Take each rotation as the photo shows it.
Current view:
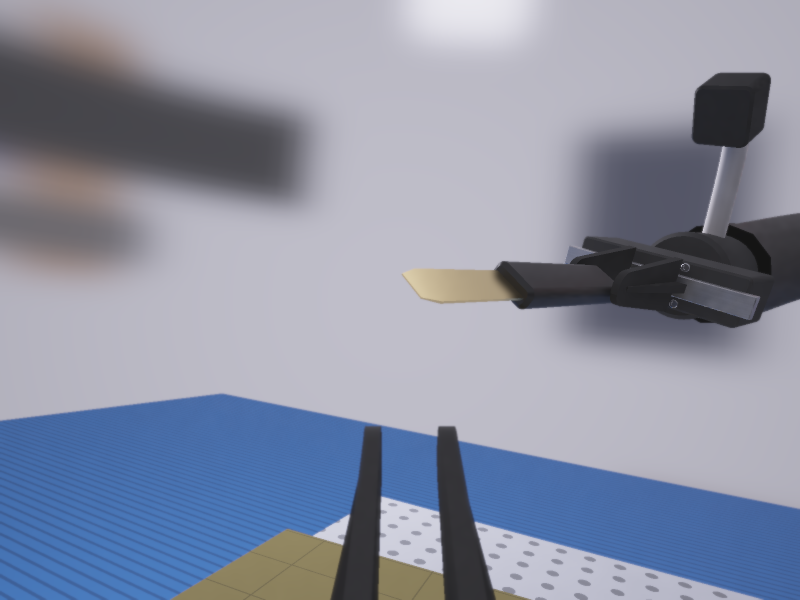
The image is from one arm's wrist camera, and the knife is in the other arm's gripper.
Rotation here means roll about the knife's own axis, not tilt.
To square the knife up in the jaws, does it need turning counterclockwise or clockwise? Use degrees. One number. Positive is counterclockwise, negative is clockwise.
+24
